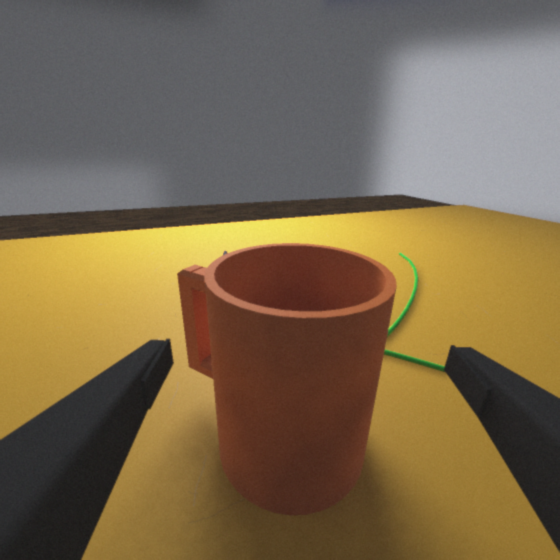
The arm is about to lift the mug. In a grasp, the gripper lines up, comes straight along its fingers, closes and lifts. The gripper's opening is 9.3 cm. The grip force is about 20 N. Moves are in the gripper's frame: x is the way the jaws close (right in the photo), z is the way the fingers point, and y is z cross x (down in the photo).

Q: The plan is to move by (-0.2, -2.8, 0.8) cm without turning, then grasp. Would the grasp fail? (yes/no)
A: yes

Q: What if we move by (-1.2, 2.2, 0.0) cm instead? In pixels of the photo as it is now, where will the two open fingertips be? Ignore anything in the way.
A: (146, 398) and (399, 404)

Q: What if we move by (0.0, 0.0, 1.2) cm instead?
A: (183, 330) and (430, 336)
